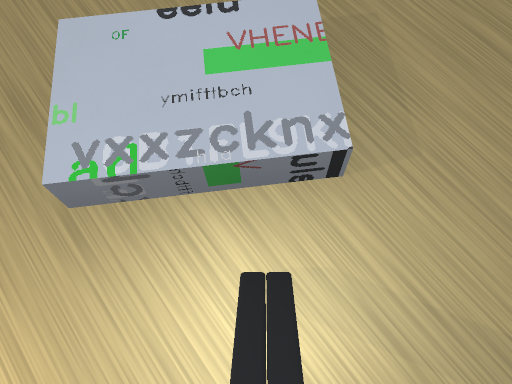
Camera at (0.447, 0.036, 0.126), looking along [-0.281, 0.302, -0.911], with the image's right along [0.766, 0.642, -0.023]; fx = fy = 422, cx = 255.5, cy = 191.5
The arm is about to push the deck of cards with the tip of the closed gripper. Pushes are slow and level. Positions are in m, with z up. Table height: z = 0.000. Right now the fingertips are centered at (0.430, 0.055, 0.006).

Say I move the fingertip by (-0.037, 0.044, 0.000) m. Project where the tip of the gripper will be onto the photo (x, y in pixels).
(263, 116)

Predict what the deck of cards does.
It slides, and turns counterclockwise by about 20° (seen from above).

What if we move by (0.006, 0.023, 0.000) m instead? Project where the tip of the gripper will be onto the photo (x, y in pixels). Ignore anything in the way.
(329, 237)

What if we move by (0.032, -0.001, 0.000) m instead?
(356, 365)
